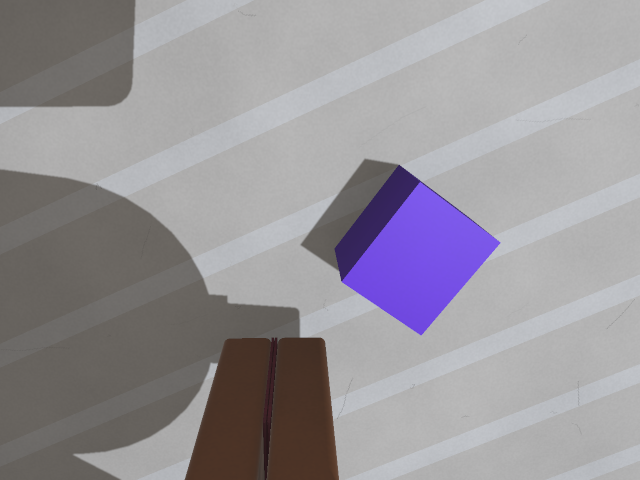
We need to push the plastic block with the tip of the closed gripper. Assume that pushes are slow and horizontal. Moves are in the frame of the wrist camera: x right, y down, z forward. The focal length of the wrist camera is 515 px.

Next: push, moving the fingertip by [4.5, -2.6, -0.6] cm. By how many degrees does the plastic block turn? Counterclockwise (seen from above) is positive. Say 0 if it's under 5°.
36

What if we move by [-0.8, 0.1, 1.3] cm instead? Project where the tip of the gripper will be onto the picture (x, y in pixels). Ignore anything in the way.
[250, 360]

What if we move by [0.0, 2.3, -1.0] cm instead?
[271, 471]

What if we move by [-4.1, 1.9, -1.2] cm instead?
[102, 455]
